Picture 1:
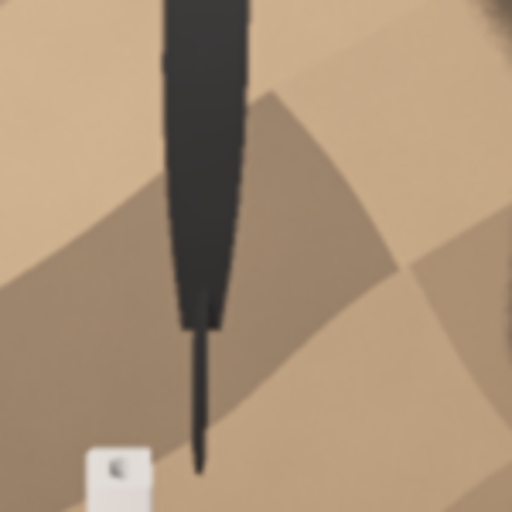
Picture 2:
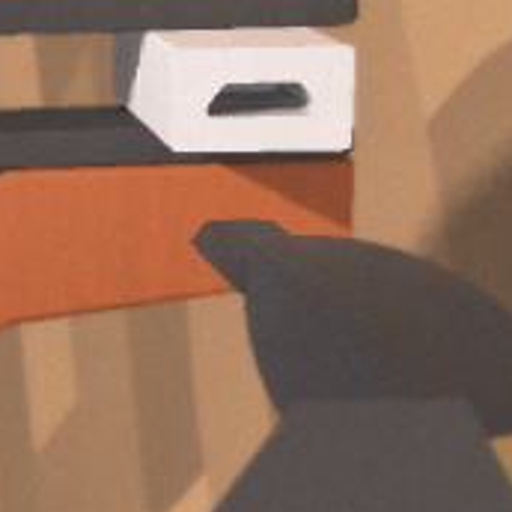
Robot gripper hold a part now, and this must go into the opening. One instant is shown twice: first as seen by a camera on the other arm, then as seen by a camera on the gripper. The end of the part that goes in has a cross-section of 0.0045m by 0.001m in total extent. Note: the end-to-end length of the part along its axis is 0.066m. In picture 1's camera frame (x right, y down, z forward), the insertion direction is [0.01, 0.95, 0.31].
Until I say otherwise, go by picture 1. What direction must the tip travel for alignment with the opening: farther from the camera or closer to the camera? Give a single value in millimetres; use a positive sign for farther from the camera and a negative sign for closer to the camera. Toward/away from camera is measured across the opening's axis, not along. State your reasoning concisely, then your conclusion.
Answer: Tip at [198, 470], opening at [119, 467]
Gap along the axis ≈ 0.2 mm
Pushed straight in, it lands at [198, 472]
Its miss has a component of 5.1 px closer to the camera
Scale that way ≈ 4.72 px/mm
Offset = 5.1 / 4.72 = 1.1 mm
Final answer: 1.1

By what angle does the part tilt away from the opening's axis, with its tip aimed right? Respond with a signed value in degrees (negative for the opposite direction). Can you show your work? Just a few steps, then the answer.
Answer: Tip at [198, 470]
30 mm back along its center line: [204, 47]
If it were straight, that would be at [199, 48]
The difference has a component of 5.4 px right
At about 14.92 px/mm, that's 5.4 / 14.92 = 0.4 mm
Its back end leans asin(0.4 / 30) = 1° that way, so its tip points left
Final answer: -1

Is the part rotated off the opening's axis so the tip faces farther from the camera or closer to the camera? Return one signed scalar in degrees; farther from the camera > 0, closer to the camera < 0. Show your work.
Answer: If it were straight, the part would be seen about 70° from end-on
It's seen about 71° from end-on
Its back end leans 71 - 70 = 1° farther from the camera, so its tip points closer to the camera
Final answer: -1
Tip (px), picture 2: [232, 225]
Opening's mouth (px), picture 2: [262, 99]
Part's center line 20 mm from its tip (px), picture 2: [327, 311]
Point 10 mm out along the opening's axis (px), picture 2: [302, 125]
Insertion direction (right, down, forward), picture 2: [0.02, -0.25, 0.97]
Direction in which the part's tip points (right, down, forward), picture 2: [0.00, -0.27, 0.96]
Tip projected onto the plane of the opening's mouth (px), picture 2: [231, 224]
